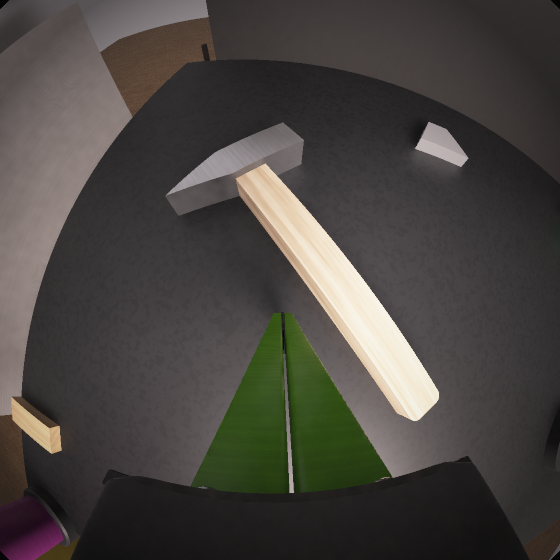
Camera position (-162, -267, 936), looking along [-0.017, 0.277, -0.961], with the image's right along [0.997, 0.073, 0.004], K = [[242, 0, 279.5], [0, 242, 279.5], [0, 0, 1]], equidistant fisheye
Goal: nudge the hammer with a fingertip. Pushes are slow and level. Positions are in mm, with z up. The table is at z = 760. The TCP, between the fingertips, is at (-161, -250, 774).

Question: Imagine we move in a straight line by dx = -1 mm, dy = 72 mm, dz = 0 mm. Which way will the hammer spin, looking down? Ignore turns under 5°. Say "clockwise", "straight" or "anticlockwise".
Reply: anticlockwise

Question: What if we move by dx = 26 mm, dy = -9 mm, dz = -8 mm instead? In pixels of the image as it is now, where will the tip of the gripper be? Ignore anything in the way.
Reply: (318, 339)

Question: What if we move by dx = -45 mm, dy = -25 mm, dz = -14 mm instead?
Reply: (217, 353)

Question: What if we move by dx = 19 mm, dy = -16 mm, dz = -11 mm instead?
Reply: (307, 348)
